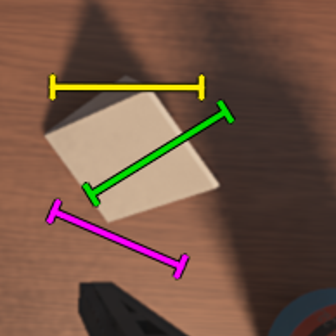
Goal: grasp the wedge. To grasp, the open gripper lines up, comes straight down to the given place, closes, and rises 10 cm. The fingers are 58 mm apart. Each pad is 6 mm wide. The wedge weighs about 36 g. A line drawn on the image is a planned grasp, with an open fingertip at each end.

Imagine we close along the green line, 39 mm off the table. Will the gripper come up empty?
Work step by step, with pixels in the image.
Open fingertips: (91, 194) and (225, 111)
Way in: clear.
Between the pads: nothing. They close 2 mm short of it.
Answer: Yes.
